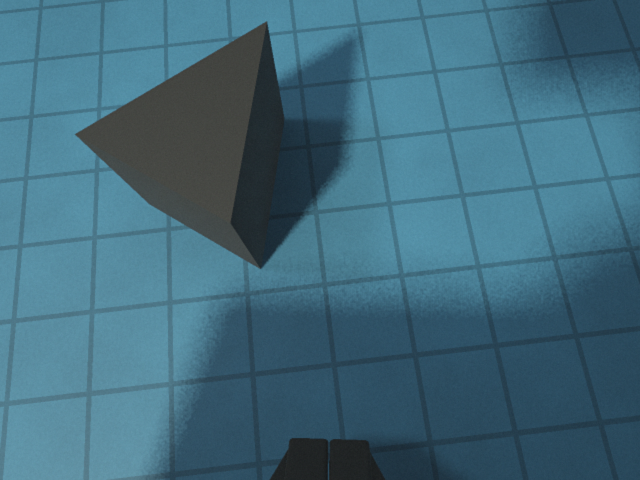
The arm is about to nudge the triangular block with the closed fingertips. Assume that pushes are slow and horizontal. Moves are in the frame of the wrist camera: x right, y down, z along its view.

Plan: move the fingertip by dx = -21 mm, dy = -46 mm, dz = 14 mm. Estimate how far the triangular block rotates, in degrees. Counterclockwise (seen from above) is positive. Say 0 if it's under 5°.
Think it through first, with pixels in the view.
The push goes from (328, 450) to (243, 234).
In the view, it goes mostly up.
The center of mass is at (215, 164). Projected to the push's height, it's at (219, 171).
The push's line passes through the center of mass.
Pushing up, through the center of mass, slides it with almost no turn.
Answer: 0

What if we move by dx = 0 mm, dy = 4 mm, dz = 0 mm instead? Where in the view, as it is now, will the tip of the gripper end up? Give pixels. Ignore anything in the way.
(328, 467)
